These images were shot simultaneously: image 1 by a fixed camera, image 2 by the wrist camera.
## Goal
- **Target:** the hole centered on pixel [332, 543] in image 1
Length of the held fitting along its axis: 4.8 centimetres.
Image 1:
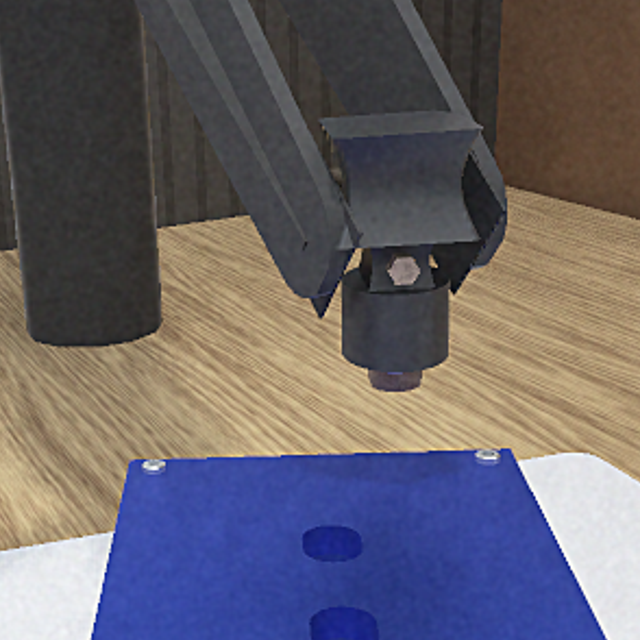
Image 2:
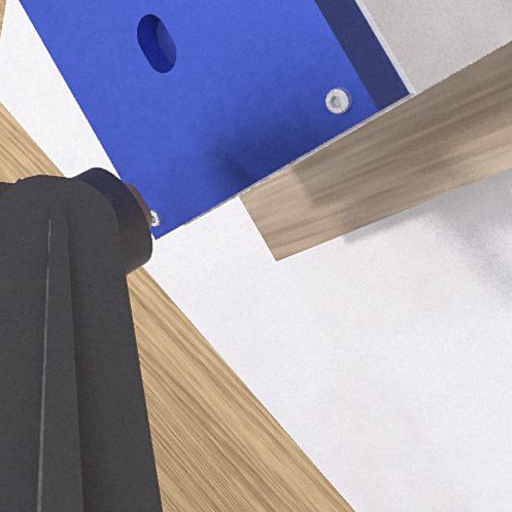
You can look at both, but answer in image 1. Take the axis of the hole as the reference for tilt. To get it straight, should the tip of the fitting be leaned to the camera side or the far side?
Lean it 2° to the far side.

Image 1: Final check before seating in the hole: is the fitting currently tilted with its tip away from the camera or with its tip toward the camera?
It is tilted with its tip 2° toward the camera.

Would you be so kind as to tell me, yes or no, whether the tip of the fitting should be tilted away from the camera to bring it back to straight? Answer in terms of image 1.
Yes

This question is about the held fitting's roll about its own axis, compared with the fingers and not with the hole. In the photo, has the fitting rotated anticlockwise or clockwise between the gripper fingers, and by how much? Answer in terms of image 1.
It has rotated 23° clockwise between the fingers.

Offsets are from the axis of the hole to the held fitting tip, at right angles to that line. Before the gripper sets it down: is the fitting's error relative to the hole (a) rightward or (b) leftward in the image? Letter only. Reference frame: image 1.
a

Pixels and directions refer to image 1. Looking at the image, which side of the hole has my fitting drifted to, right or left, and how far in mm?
Right, 11.0 mm

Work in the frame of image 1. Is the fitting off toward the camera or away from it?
away

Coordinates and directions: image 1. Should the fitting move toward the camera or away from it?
toward
